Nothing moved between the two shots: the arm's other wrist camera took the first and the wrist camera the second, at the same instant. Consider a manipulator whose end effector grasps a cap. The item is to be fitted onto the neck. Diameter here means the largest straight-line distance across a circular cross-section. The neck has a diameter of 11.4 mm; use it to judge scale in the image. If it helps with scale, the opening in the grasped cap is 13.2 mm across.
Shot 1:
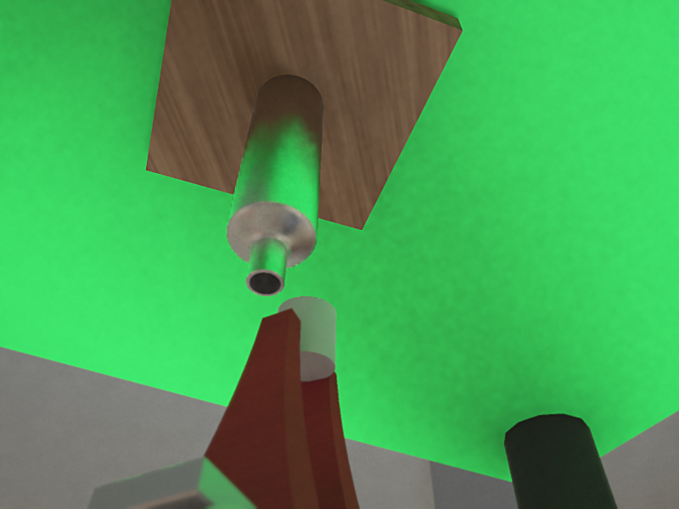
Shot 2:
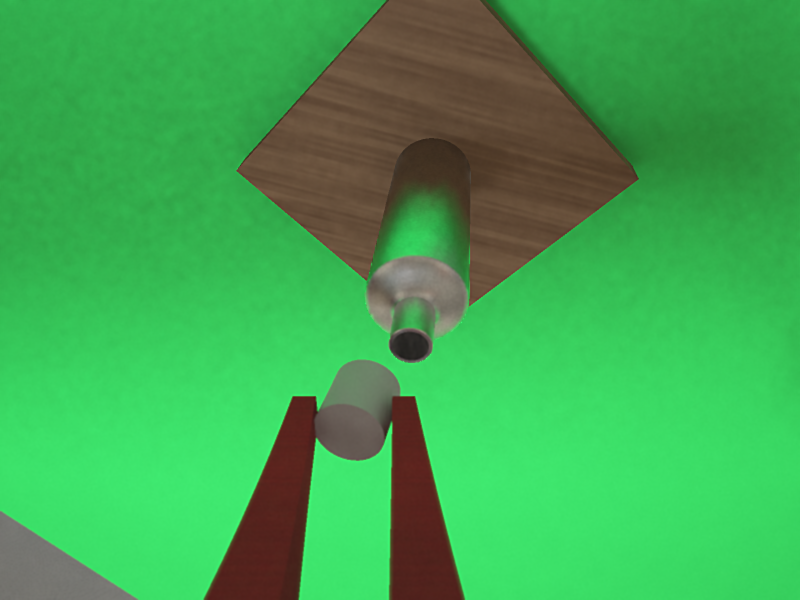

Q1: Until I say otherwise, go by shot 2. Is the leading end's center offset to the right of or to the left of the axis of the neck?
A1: left
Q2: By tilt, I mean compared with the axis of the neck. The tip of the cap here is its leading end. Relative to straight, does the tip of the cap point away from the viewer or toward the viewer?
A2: away
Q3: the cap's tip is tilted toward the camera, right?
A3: no
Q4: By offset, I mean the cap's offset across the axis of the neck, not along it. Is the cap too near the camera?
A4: No
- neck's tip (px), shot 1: [265, 283]
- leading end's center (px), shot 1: [307, 312]
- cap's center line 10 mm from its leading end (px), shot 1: [305, 342]
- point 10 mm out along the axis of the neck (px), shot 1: [261, 309]
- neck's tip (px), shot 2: [410, 346]
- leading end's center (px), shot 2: [368, 386]
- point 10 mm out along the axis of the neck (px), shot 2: [407, 372]
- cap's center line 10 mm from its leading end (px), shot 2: [357, 411]
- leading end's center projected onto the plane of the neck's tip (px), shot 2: [371, 371]
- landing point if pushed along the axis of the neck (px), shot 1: [308, 297]
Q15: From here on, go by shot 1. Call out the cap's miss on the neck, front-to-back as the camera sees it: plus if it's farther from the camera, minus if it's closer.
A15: +4 mm
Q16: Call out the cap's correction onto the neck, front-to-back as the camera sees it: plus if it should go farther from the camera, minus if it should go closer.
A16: -4 mm
